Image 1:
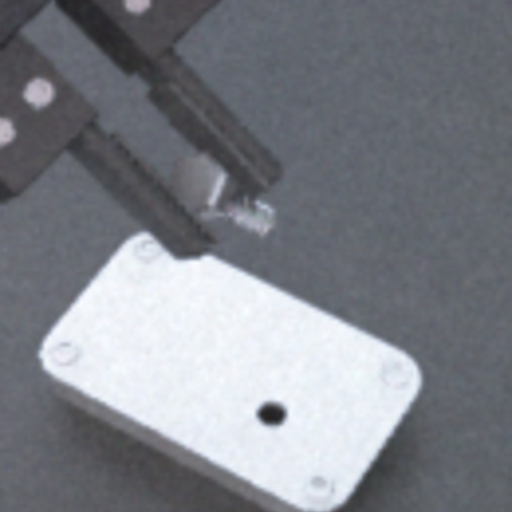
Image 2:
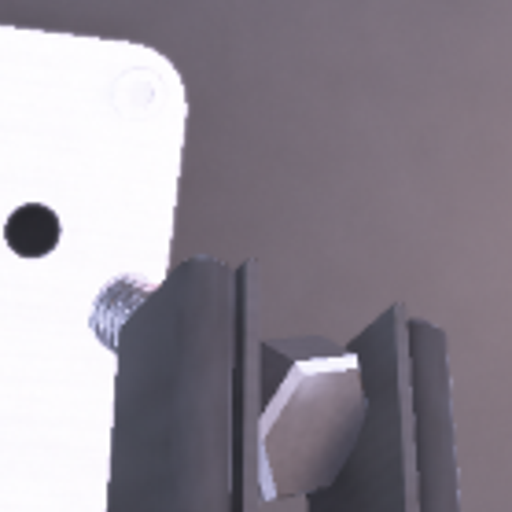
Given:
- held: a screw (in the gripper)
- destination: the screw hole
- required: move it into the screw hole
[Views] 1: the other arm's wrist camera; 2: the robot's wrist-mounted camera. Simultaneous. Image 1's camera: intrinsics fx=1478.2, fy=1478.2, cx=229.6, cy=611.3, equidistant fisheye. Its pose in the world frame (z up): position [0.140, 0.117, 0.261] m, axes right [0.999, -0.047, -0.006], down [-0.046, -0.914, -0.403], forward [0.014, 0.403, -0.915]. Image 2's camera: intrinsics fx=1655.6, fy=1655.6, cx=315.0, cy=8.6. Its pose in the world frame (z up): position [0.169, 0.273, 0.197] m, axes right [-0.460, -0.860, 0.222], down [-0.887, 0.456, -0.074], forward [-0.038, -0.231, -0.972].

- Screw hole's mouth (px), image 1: [272, 413]
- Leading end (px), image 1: [259, 220]
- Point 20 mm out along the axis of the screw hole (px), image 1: [274, 357]
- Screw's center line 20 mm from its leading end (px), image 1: [197, 185]
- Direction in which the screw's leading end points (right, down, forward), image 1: [0.48, 0.03, 0.88]
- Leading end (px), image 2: [120, 309]
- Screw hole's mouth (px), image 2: [32, 230]
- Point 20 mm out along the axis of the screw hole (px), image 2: [44, 242]
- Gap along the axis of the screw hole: 63 mm
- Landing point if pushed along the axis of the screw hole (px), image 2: [58, 250]
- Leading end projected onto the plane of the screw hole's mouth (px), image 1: [256, 421]
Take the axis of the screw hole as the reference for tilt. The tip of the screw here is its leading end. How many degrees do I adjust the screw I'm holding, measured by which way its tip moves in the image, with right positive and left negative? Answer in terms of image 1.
-27°
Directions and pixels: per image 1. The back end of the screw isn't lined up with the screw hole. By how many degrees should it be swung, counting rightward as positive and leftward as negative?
+27°
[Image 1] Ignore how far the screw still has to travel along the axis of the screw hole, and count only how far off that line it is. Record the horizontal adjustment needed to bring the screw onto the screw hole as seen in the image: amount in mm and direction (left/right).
3 mm right
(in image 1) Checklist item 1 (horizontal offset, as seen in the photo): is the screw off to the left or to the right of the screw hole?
Left
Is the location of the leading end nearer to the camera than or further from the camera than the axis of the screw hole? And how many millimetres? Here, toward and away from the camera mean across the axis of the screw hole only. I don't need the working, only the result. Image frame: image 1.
Nearer, 2 mm
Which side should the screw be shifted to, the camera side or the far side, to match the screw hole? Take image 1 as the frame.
The far side, 2 mm.
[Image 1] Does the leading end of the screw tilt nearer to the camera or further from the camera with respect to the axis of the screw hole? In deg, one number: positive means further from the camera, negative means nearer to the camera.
23
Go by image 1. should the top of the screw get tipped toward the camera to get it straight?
no
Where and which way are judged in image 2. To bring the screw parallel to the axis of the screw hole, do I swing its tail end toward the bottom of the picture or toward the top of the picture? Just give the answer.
Up
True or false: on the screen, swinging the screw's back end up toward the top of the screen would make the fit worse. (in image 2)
False
